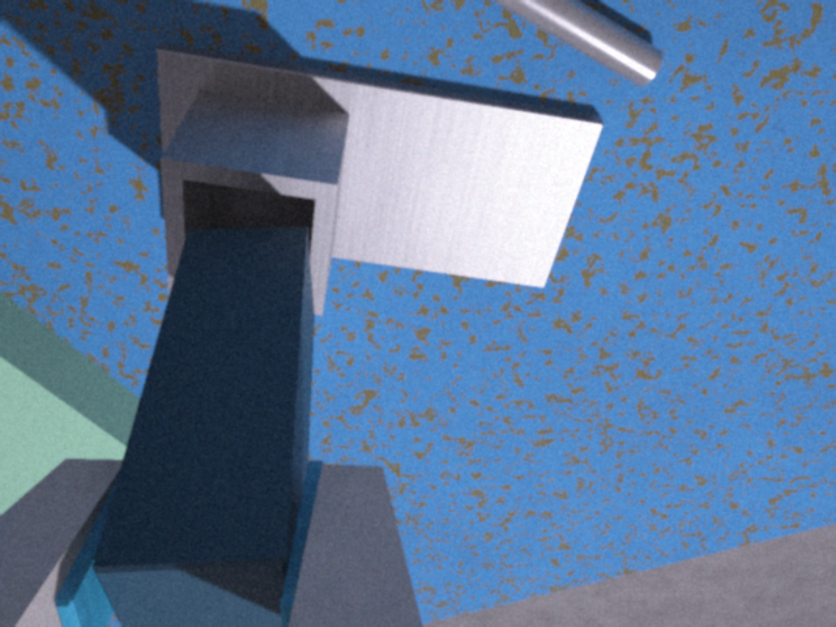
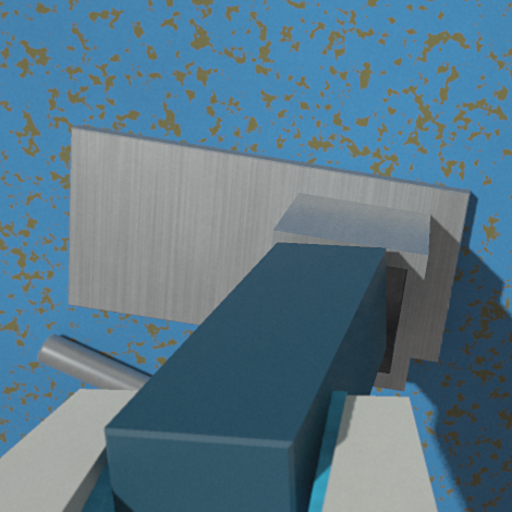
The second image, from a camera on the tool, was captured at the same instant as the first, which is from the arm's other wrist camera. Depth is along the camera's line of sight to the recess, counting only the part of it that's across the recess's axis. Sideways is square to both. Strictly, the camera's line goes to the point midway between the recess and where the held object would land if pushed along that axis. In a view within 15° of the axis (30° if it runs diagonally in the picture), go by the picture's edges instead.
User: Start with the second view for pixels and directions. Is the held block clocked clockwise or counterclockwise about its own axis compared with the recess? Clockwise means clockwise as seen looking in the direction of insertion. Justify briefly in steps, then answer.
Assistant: Across its tip, its midline runs from (282, 292) to (383, 298)
Matched to the recess, that would run from (282, 285) to (383, 305)
So it's rolled about 8° counterclockwise
=> Counterclockwise

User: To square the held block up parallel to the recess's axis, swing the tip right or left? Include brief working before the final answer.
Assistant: Tip at (333, 295)
50 mm back along its center line: (240, 455)
If it were straight, that would be at (275, 459)
The difference has a component of 35.2 px left
At about 8.63 px/mm, that's 35.2 / 8.63 = 4.1 mm
Its back end leans asin(4.1 / 50) = 5° that way, so its tip points right
=> Left

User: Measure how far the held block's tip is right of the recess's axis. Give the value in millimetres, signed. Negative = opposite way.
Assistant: -2.4

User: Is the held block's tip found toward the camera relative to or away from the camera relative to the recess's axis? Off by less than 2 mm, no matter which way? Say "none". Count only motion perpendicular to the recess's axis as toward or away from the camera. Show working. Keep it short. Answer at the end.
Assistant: The second view: tip at (333, 295), recess at (341, 313)
The first view: tip at (255, 273), recess at (248, 243)
Let g be the gap along the axis, d the offset away from the second view's camera, and s the offset to the right in the second view
s ≈ -2.4 mm
In the second view it looks -2.7 mm out along the axis: 0.42 g + 0.91 d + 0.02 s = -2.7
In the first view it looks 4.5 mm out along the axis: 0.6 g - 0.8 d + 0.05 s = 4.5
Solving: g = 2.4 mm, d = -4.0 mm
=> Toward
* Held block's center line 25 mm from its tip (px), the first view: (239, 376)
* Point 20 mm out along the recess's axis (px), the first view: (224, 319)
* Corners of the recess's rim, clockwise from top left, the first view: (182, 179), (315, 199), (306, 299), (186, 283)
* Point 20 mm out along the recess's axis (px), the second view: (325, 364)
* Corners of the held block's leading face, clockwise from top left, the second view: (280, 243), (384, 249), (383, 345), (284, 339)
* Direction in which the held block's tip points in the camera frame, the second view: [0.09, -0.31, 0.95]
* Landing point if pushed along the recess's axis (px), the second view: (334, 290)
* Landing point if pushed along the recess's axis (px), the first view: (257, 265)
